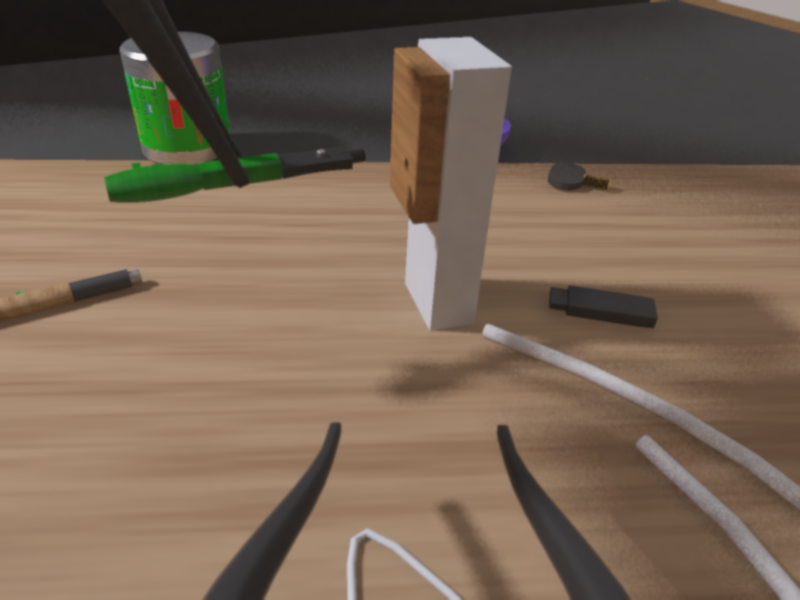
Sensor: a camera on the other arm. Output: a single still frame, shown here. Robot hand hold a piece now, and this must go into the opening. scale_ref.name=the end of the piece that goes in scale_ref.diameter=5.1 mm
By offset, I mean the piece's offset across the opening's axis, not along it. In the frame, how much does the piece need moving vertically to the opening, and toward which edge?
5.1 mm, toward the bottom edge

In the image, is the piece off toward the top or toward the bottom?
Top

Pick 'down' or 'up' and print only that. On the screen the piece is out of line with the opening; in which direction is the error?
up

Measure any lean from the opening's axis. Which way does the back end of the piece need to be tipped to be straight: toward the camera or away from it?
The back end needs to be tipped away from the camera.

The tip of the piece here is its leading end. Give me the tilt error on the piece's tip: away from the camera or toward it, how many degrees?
Away from the camera, 7°

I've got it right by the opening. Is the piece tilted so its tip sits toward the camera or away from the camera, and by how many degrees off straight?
Tip away from the camera, 7°

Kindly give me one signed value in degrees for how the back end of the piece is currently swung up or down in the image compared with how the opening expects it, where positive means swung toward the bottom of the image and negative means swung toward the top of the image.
+3°

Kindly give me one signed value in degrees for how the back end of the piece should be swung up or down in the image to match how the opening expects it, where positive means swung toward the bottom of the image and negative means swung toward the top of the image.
-3°
